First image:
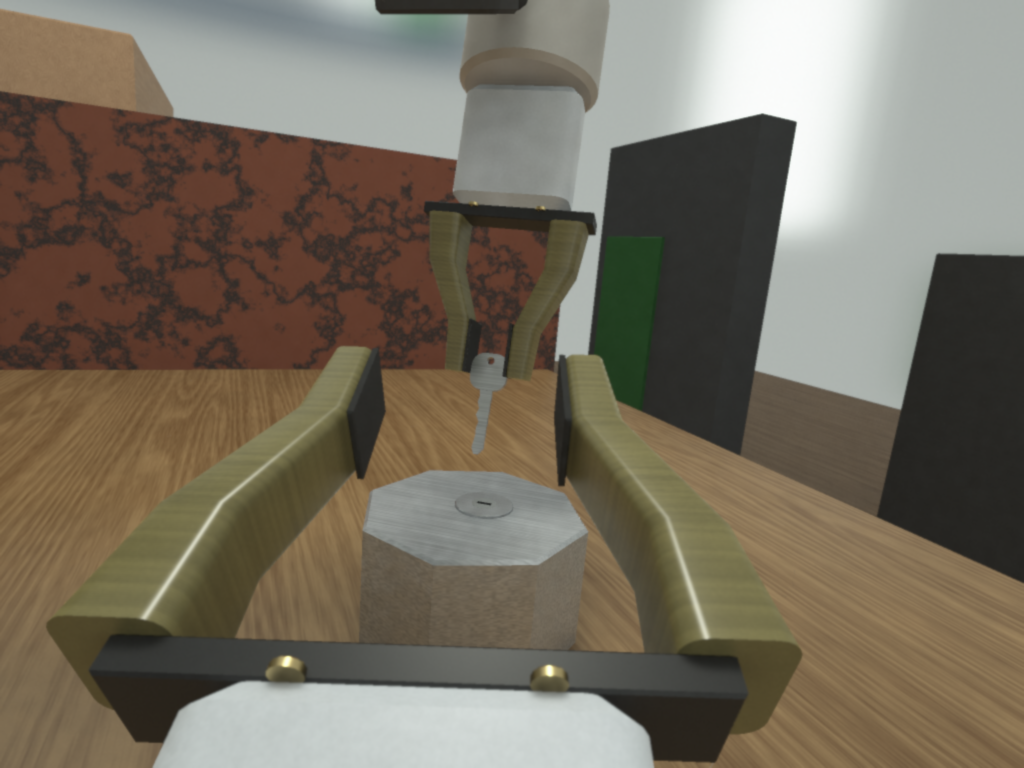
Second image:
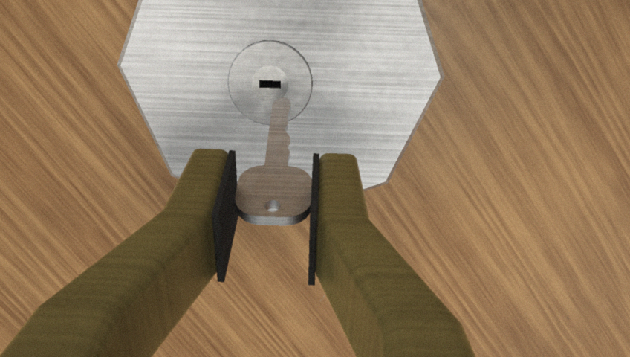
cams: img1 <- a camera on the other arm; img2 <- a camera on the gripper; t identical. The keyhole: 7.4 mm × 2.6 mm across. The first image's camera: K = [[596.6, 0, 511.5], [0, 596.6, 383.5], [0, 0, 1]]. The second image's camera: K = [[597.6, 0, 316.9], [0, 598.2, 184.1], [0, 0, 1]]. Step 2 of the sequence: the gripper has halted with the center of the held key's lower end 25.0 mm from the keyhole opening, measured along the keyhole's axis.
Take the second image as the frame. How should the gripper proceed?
Tilt the held key's rear end 21.9 degrees up in the image, pivoting on its tip. Shift the held key 6.4 mm left. Then guide it straight in.
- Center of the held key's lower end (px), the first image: (475, 454)
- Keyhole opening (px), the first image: (484, 503)
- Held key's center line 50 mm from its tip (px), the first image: (492, 356)
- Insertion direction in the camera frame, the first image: [-0.08, 0.97, 0.21]
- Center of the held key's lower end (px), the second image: (284, 100)
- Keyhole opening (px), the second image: (270, 84)
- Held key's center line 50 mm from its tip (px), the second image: (271, 217)
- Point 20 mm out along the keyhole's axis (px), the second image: (264, 96)
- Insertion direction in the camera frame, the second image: [0.01, -0.35, 0.94]
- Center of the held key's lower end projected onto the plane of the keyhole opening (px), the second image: (288, 84)
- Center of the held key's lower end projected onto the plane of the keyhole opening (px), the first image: (472, 501)
